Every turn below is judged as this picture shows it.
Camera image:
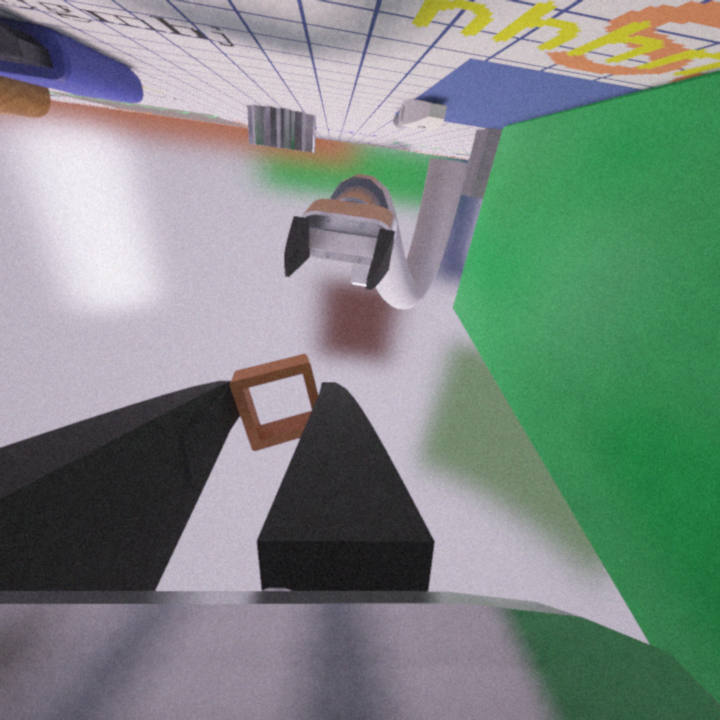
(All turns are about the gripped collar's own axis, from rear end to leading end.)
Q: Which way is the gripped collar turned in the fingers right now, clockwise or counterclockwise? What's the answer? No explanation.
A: counterclockwise
